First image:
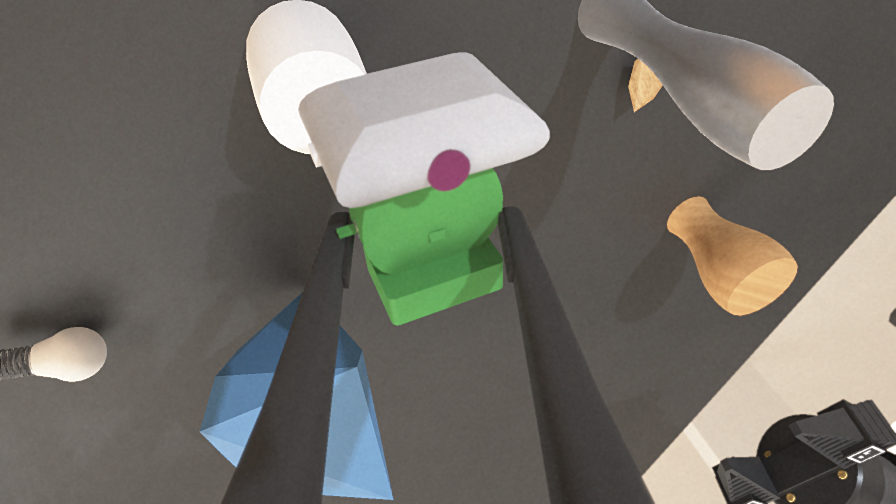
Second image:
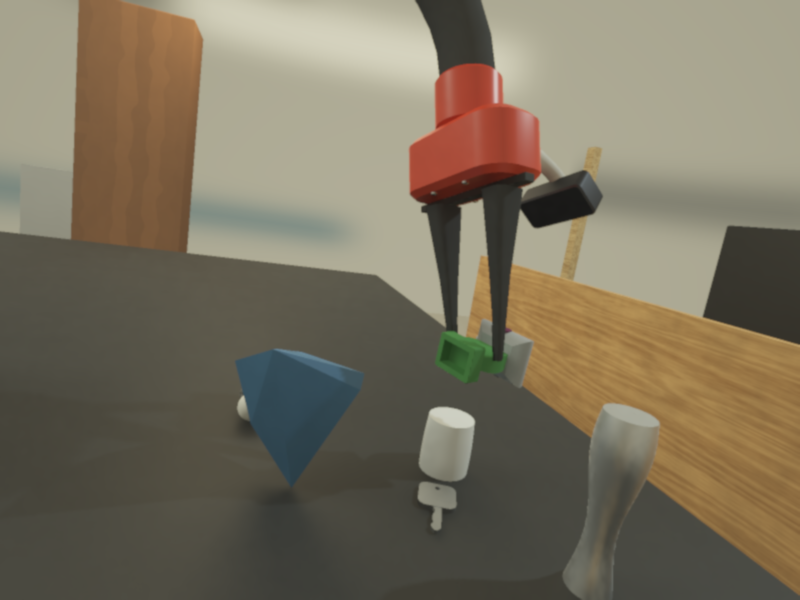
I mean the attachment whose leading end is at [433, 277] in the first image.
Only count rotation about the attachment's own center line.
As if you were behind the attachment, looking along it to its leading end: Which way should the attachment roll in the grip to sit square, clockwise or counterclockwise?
Clockwise
